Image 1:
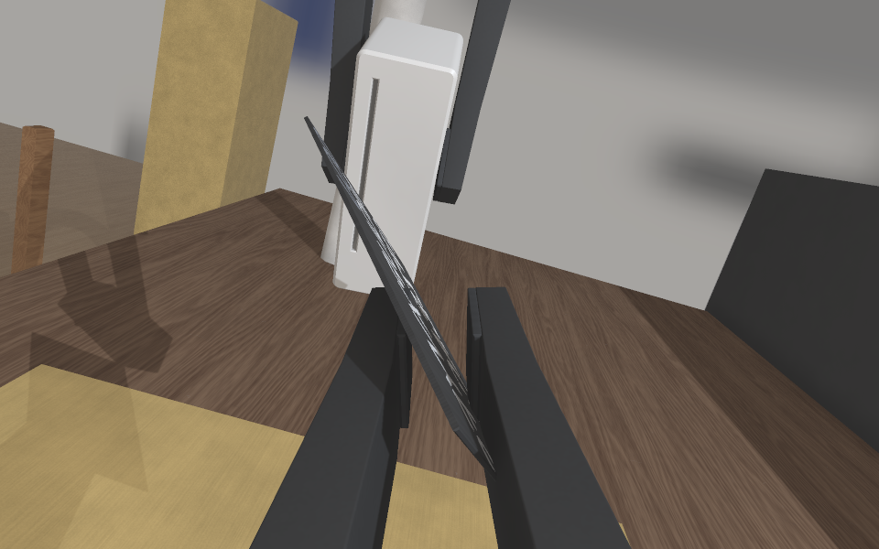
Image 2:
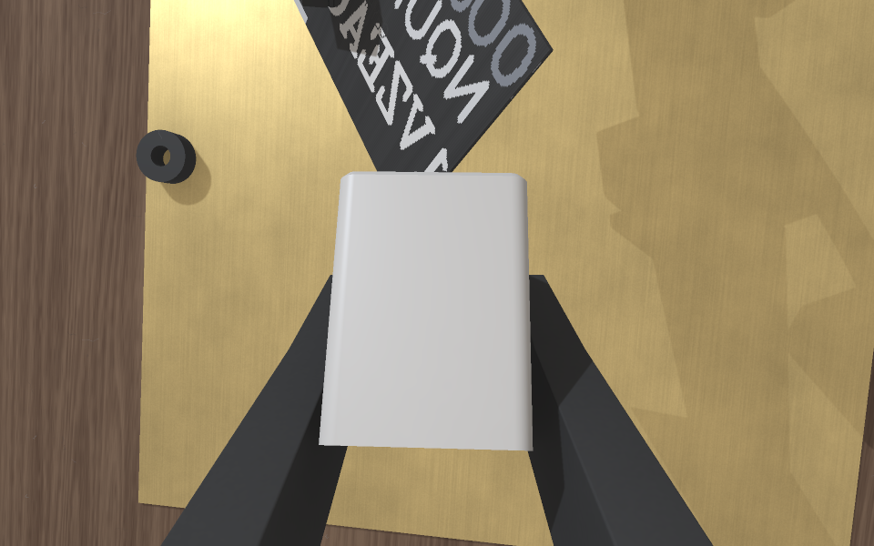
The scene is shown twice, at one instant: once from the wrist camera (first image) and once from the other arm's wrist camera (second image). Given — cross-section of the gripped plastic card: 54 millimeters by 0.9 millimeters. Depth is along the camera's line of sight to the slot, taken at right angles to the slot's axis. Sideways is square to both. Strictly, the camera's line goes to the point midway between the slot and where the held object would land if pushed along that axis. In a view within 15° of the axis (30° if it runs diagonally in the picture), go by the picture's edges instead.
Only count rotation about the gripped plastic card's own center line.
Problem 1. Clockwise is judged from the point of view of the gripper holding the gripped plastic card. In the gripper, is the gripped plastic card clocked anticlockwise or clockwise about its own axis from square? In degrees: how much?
22° anticlockwise
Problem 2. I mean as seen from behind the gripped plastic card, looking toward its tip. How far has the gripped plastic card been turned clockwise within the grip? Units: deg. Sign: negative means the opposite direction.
-22
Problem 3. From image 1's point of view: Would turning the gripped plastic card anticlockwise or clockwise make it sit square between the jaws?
Clockwise
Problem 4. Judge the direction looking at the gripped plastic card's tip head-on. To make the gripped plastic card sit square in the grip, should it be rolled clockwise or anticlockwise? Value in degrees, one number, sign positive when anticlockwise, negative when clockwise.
22
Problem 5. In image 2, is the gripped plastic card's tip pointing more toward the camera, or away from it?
Toward
